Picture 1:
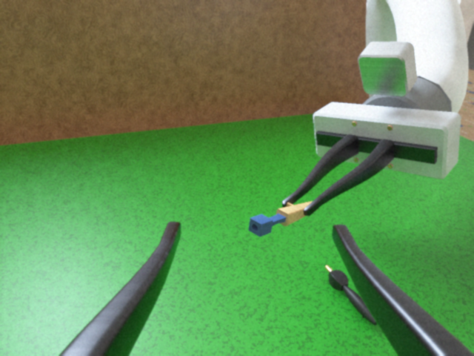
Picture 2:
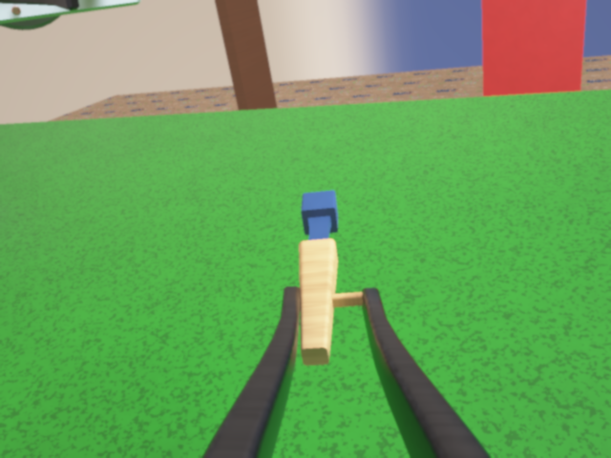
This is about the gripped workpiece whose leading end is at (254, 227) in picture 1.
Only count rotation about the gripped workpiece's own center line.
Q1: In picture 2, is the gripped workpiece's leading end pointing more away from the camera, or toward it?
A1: Away
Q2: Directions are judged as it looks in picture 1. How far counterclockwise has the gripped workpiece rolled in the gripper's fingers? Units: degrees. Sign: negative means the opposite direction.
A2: -8
